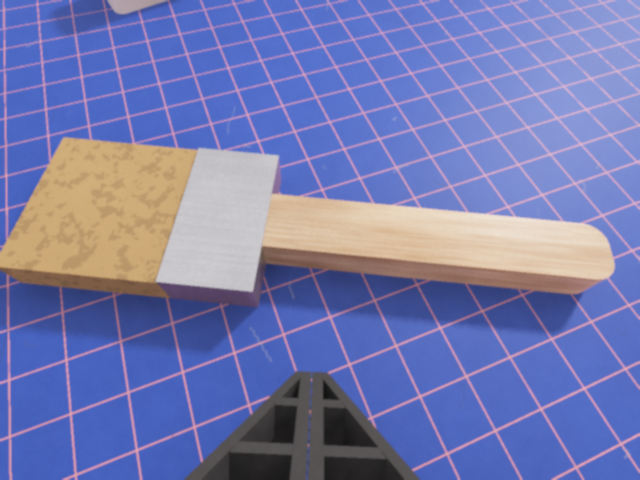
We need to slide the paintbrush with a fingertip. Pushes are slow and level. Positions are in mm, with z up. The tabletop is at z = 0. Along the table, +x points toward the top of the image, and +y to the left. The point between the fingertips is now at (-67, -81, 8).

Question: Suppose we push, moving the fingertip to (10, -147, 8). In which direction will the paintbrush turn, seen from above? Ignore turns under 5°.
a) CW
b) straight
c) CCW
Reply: c
